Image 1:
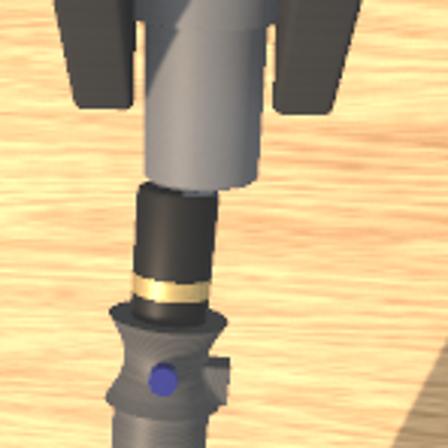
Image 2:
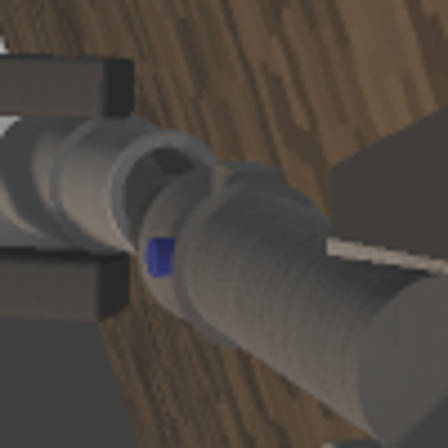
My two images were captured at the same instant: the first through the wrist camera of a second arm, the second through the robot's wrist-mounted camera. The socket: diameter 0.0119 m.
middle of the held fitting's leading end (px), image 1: (178, 188)
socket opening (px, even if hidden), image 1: (200, 176)
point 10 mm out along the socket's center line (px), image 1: (198, 252)
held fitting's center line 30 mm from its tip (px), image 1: (162, 401)
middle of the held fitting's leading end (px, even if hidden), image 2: (172, 221)
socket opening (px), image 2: (168, 195)
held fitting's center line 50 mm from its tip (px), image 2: (328, 305)
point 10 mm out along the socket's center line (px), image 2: (200, 201)
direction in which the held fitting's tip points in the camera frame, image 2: [-0.36, -0.10, 0.93]
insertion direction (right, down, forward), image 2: [-0.45, -0.04, 0.89]
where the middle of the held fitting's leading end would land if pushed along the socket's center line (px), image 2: (167, 220)
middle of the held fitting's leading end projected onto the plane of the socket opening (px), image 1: (179, 176)

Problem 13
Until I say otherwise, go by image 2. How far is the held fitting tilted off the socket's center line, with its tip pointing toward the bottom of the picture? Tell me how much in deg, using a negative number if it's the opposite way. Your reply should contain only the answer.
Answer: -5

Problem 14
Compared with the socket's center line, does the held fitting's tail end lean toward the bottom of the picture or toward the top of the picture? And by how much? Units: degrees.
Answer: down, 5 degrees

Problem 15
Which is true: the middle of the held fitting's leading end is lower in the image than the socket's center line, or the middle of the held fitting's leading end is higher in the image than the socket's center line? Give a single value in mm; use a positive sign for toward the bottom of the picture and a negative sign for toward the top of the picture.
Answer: 3

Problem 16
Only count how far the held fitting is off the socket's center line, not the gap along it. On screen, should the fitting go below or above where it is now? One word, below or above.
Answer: above

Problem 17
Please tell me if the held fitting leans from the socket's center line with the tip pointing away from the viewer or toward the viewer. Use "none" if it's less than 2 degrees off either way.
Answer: away

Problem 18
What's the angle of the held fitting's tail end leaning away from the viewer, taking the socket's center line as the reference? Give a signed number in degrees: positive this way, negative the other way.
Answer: -4

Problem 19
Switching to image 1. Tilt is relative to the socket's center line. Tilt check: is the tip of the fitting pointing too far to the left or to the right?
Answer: right

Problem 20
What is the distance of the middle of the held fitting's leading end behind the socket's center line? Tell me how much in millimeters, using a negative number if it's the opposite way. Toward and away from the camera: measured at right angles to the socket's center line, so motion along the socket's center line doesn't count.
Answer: 0
